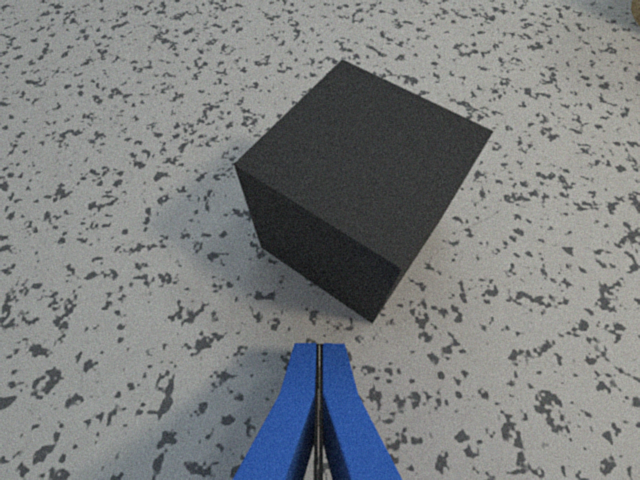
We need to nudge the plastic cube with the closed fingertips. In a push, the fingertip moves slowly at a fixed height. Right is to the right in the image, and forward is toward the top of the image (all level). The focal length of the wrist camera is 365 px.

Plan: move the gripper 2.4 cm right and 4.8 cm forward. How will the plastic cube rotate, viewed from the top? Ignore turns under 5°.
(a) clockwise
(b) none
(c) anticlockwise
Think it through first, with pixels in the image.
The push goes from (319, 365) to (392, 213).
In the image, it goes mostly up.
The center of mass is at (358, 198). Projected to the push's height, it's at (355, 215).
The push's line passes right of the center of mass.
Pushing up, right of the center of mass, turns it counterclockwise.
Answer: c

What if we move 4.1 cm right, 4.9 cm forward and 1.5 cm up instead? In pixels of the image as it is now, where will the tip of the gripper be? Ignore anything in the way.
(459, 186)

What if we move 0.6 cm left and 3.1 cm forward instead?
(298, 259)

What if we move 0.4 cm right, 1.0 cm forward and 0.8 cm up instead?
(336, 320)

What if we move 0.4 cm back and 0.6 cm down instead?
(319, 383)
